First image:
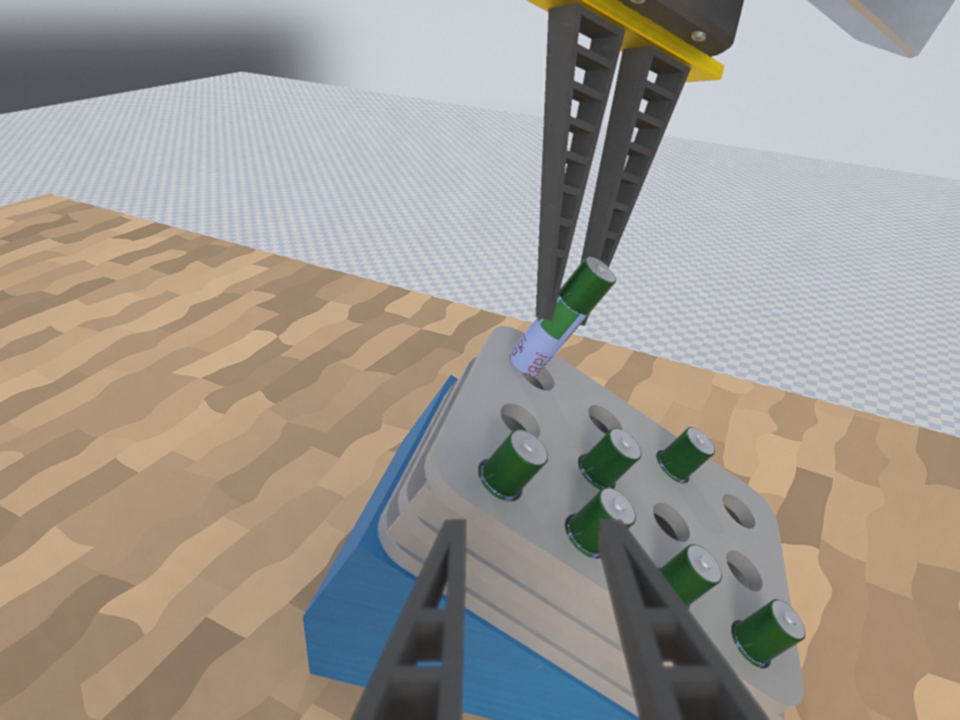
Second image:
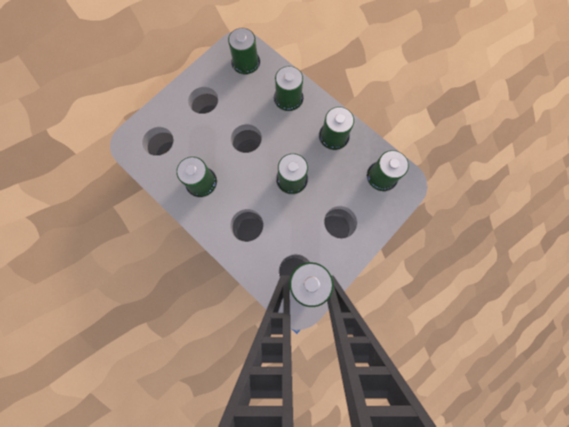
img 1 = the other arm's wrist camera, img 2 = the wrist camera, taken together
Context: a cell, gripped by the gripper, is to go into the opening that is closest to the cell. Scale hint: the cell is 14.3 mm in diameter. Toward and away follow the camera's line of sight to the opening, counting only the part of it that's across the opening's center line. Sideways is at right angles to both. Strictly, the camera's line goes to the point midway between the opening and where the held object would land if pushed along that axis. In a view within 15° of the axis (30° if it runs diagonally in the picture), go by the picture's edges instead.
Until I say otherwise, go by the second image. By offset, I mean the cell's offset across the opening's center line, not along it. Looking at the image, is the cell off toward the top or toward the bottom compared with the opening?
It's off toward the bottom of the image.
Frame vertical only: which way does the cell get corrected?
Toward the top
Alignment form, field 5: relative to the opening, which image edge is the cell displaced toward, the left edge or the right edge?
Right edge
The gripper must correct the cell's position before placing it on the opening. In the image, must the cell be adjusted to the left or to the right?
To the left
